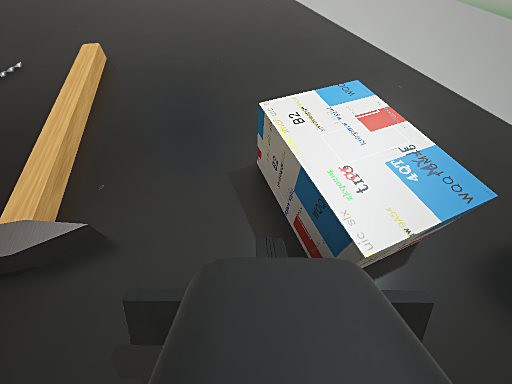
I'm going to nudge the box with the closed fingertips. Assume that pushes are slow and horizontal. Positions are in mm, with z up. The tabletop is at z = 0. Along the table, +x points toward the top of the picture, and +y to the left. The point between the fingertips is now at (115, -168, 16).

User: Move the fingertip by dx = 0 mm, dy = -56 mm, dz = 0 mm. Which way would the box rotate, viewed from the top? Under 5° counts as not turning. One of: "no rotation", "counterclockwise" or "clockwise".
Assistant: counterclockwise

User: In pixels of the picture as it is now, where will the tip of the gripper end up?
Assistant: (361, 246)

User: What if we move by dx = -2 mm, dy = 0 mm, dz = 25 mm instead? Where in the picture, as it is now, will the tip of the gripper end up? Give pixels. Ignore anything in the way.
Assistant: (272, 232)

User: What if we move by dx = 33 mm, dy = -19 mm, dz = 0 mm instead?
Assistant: (295, 199)

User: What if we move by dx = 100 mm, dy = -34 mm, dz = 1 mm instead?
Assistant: (304, 133)
